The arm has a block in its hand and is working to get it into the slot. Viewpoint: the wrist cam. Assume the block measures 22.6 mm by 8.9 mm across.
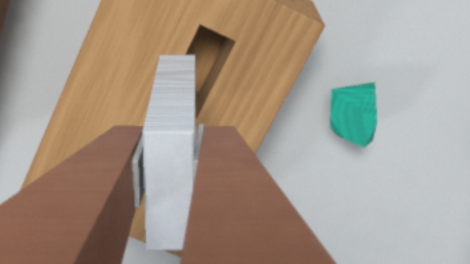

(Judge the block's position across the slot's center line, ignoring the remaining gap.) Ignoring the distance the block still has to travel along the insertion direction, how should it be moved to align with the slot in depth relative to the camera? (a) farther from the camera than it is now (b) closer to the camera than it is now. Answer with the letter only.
b
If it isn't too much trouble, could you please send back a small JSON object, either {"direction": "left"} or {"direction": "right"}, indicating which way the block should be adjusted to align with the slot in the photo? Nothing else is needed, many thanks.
{"direction": "right"}
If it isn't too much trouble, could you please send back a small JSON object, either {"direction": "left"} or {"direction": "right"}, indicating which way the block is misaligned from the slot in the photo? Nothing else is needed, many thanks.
{"direction": "left"}
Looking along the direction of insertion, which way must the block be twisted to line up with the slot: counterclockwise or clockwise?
clockwise
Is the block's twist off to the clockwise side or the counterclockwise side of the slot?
counterclockwise
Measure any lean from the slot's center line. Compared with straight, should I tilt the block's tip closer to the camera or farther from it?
Closer to the camera.
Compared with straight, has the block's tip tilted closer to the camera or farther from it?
Farther from the camera.
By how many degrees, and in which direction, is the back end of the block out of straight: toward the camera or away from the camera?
5°, toward the camera
